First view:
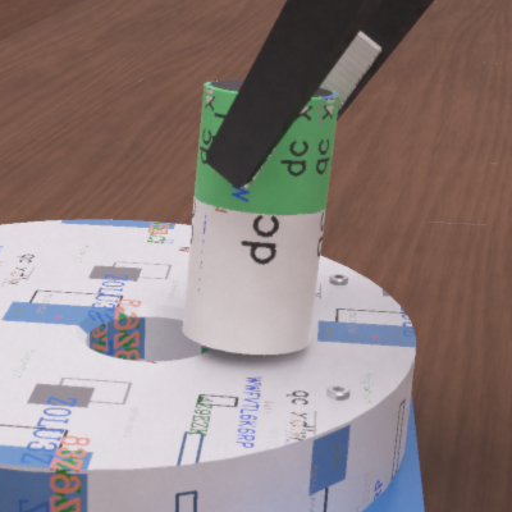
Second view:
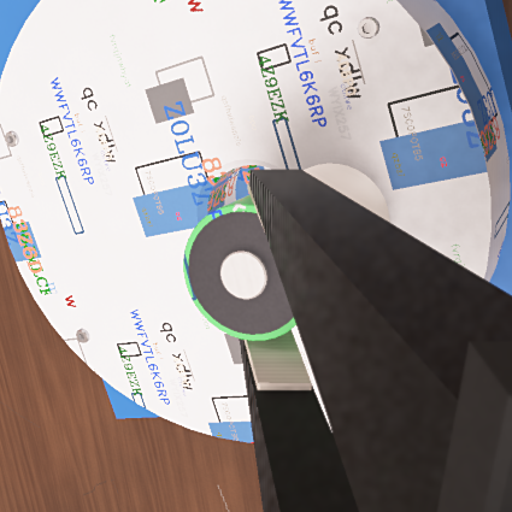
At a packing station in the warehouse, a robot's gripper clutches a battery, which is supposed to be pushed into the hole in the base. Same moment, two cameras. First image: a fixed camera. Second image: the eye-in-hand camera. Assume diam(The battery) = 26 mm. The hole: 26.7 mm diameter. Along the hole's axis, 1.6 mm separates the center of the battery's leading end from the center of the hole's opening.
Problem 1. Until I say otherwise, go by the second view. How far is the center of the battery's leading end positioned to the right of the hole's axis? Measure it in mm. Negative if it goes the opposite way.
19.7

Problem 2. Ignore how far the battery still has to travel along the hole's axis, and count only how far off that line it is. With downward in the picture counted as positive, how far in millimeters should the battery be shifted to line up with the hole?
+5.1 mm

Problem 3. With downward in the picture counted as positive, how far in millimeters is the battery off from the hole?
-5.1 mm

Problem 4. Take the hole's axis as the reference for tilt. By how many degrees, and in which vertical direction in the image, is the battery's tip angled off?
7° down

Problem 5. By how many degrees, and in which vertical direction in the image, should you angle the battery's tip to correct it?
7° up
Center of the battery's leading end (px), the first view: (245,336)
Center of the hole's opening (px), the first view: (149,331)
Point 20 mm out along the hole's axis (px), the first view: (151,240)
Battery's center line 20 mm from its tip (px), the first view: (255,240)
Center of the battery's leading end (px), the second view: (332,219)
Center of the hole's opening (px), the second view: (253,220)
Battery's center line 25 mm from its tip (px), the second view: (293,243)
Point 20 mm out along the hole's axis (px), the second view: (218,248)
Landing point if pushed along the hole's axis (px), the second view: (334,217)
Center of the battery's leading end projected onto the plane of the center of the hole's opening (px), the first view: (245,343)
